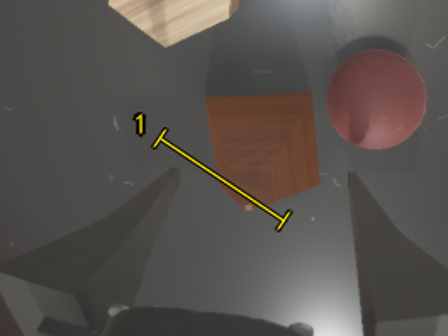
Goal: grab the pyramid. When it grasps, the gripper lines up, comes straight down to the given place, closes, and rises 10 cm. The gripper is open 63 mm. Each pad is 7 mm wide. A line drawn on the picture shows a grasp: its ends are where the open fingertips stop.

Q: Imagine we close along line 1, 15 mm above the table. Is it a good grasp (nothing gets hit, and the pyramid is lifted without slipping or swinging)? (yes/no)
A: no
